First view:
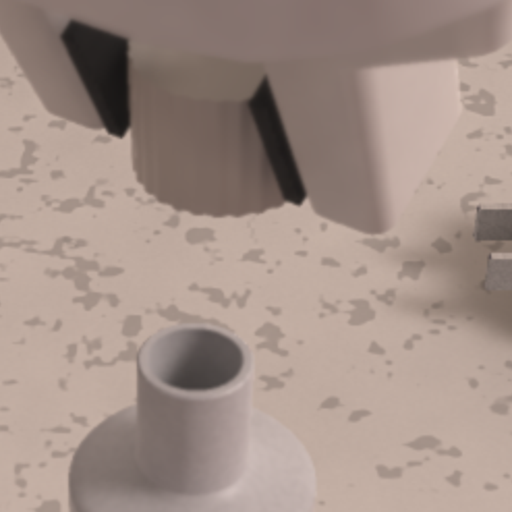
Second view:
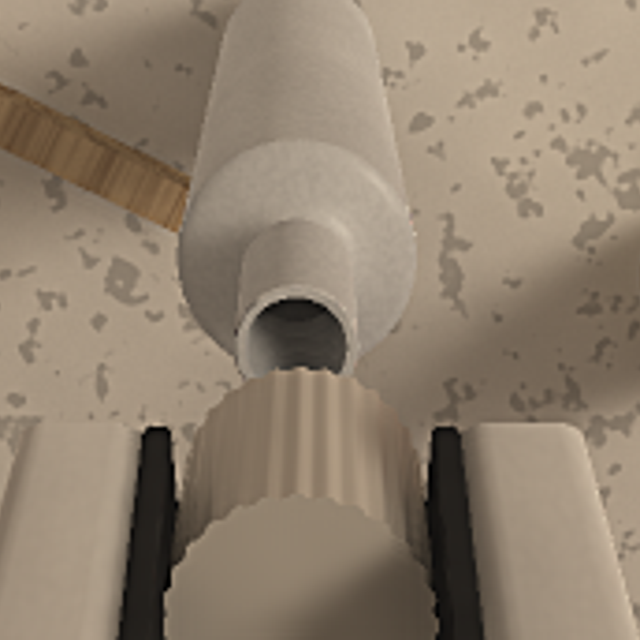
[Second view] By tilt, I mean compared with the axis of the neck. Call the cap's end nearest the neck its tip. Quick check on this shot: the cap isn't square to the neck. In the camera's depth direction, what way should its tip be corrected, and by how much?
Away from the camera, 2°
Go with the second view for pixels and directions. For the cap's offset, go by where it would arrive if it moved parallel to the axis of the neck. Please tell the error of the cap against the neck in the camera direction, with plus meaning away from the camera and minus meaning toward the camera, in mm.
-3.3 mm
